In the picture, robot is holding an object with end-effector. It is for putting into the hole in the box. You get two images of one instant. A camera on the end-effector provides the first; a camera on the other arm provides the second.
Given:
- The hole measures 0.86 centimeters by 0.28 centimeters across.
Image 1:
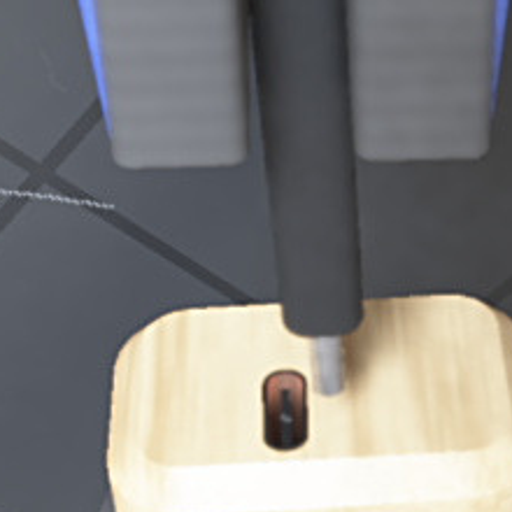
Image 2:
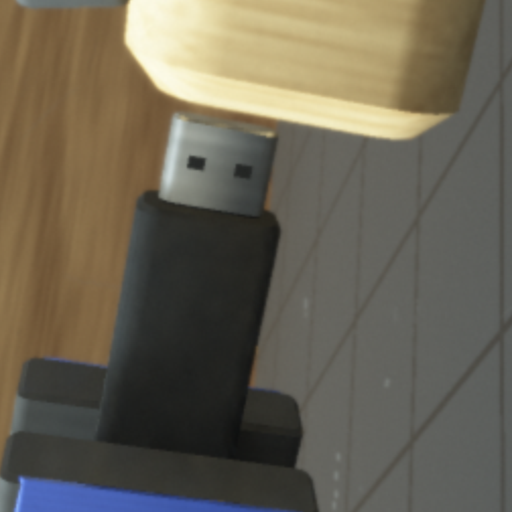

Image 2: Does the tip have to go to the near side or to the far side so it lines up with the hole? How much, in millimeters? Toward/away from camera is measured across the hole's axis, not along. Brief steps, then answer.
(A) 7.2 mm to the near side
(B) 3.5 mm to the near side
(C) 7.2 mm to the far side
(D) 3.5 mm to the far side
Image 2: tip at (227, 122), hole at (234, 77)
Image 1: tip at (327, 362), hole at (285, 409)
Let g be the gap along the axis, d the offset away from image 2's camera, and s the offset to the right in image 2
s ≈ 0.1 mm
In image 2 it looks 3.5 mm out along the axis: 0.98 g - 0.18 d = 3.5
In image 1 it looks 3.5 mm across the axis (right is positive): 1.0 d - 0.04 s = 3.5
Solving: g = 4.2 mm, d = 3.5 mm
=> B
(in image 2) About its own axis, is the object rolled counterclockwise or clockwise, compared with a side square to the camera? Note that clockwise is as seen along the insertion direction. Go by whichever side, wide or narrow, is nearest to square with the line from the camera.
clockwise
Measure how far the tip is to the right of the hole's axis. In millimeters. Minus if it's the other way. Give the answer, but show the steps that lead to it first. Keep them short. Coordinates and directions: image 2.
Tip at (227, 122), hole at (234, 77)
Gap along the axis ≈ 4.2 mm
Pushed straight in, it lands at (237, 69)
Its miss has a component of 1.4 px right
Scale that way ≈ 13.42 px/mm
Offset = 1.4 / 13.42 = 0.1 mm
=> +0.1
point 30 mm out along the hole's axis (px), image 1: (252, 68)
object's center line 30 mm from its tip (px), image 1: (298, 3)
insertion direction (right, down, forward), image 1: [0.02, 0.69, 0.72]
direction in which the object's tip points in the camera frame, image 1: [0.03, 0.69, 0.72]
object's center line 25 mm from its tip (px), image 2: (170, 414)
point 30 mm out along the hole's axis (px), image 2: (164, 440)
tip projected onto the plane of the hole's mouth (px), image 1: (330, 403)
